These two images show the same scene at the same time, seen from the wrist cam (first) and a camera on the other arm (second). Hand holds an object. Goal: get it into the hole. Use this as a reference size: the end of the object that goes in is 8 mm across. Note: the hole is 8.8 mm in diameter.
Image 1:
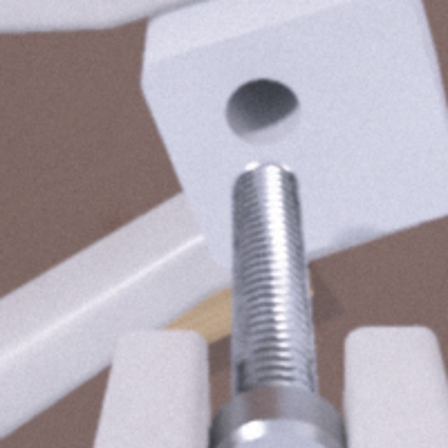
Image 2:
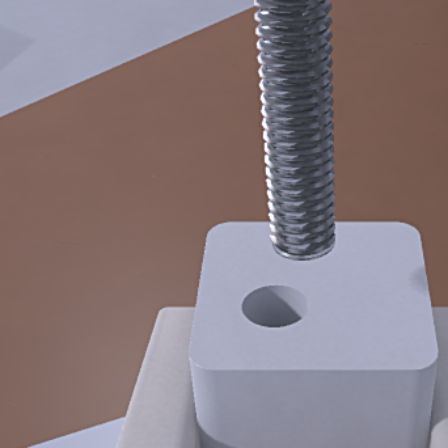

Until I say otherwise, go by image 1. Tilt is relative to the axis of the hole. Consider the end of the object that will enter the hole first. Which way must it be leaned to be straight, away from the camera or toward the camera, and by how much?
Toward the camera, 2°
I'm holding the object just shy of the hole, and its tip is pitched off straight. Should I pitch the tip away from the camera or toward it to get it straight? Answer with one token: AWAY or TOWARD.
TOWARD
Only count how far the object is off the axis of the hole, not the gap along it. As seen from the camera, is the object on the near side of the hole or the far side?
far
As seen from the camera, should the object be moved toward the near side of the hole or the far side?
near
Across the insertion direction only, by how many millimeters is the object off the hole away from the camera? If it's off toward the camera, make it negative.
+3.9 mm
